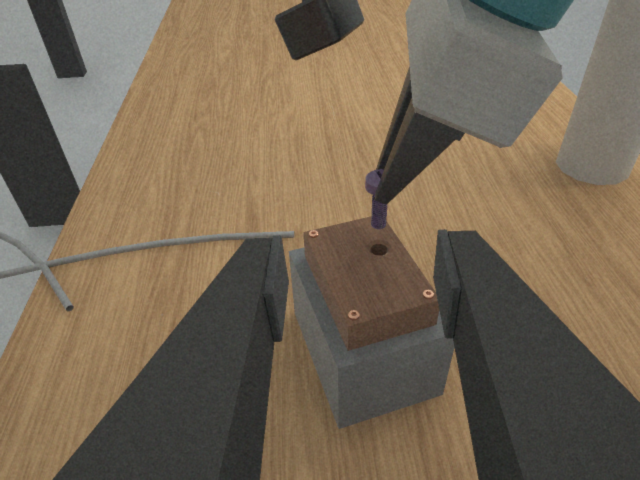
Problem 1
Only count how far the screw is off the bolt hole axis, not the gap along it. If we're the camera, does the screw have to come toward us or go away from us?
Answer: toward us

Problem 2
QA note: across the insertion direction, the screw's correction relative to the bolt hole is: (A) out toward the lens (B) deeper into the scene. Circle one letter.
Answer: A

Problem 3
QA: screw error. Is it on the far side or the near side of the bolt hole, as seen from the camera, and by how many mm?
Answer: Far side, 10.8 mm

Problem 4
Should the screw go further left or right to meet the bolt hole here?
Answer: right

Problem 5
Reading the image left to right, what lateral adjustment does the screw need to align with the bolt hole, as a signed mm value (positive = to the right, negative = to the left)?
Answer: +1.4 mm

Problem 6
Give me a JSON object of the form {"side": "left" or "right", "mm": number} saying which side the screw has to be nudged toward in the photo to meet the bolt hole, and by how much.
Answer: {"side": "right", "mm": 1.4}
